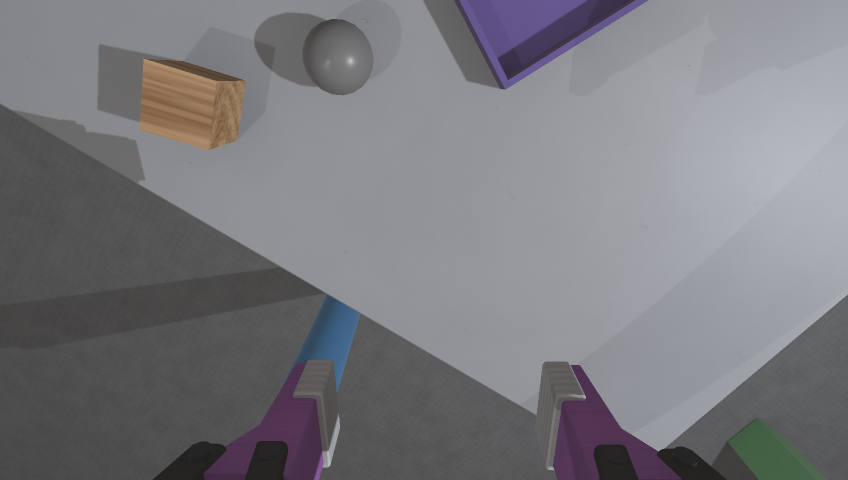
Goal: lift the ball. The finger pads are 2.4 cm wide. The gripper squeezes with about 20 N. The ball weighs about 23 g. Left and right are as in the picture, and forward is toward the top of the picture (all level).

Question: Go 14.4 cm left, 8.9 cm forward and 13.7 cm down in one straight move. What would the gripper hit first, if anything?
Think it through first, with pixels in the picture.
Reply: Path of the gripper's tip: (437, 396) to (167, 79)
Height above the table: 19.5 cm to 5.9 cm
Nothing is in the way.
Answer: Nothing
